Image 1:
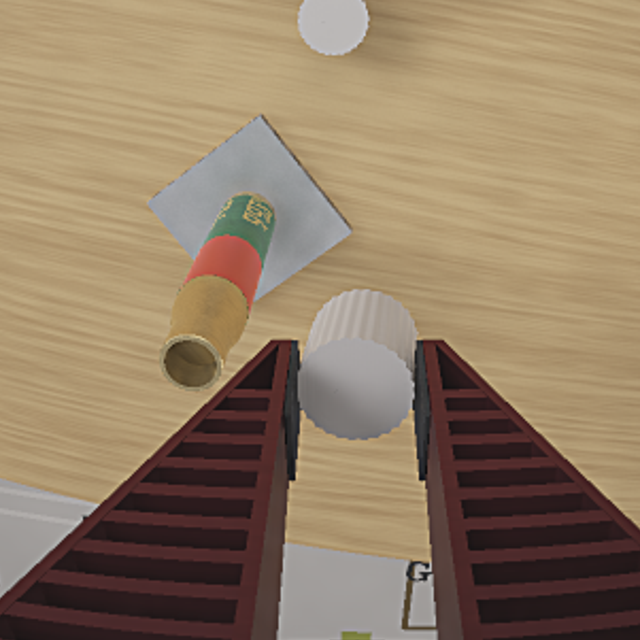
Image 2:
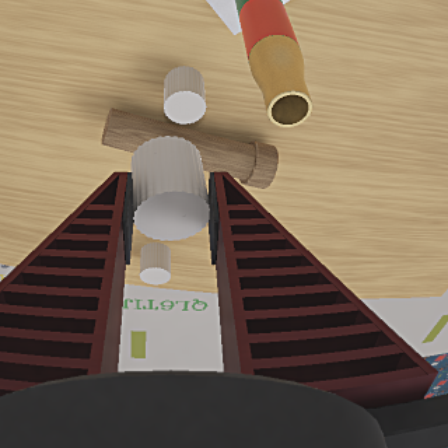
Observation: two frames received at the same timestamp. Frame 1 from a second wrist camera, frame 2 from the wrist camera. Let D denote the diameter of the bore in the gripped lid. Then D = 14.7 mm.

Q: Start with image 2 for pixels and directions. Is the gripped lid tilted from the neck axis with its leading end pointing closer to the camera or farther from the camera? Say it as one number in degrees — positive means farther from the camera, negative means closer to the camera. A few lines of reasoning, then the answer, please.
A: If it were straight, the gripped lid would be seen about 44° from end-on
It's seen about 44° from end-on
Its rear end leans 44 - 44 = 0°
Final answer: 0
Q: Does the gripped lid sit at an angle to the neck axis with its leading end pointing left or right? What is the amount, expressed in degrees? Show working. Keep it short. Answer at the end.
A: Leading end at (165, 162)
10 mm back along its center line: (169, 188)
If it were straight, that would be at (165, 188)
The difference has a component of 3.2 px right
At about 3.82 px/mm, that's 3.2 / 3.82 = 0.8 mm
Its rear end leans asin(0.8 / 10) = 5° that way, so its leading end points left
Final answer: 5 deg left
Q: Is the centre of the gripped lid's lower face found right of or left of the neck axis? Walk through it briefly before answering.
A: Leading end at (165, 162), neck at (290, 110)
Gap along the axis ≈ 8.8 mm
Pushed straight on, it lands at (166, 141)
Its miss has a component of 127.4 px left
Scale that way ≈ 3.55 px/mm
Offset = 127.4 / 3.55 = 35.9 mm
Final answer: left
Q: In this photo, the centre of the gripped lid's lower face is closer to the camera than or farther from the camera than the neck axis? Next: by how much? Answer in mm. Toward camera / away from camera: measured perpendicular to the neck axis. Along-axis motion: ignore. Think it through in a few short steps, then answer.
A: Image 2: leading end at (165, 162), neck at (290, 110)
Image 1: leading end at (364, 337), neck at (190, 364)
Let g be the gap along the axis, d the offset away from image 2's camera, and s the offset to the right in image 2
s ≈ -35.9 mm
In image 2 it looks 4.8 mm out along the axis: 0.64 g + 0.75 d + 0.14 s = 4.8
In image 1 it looks -15.9 mm out along the axis: 0.5 g - 0.73 d + 0.46 s = -15.9
Solving: g = 9.1 mm, d = 5.4 mm
Final answer: 5.4 mm farther
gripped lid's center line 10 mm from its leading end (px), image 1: (359, 362)
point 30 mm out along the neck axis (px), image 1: (158, 445)
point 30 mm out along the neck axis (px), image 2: (311, 187)
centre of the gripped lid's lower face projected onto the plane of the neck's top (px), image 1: (364, 317)
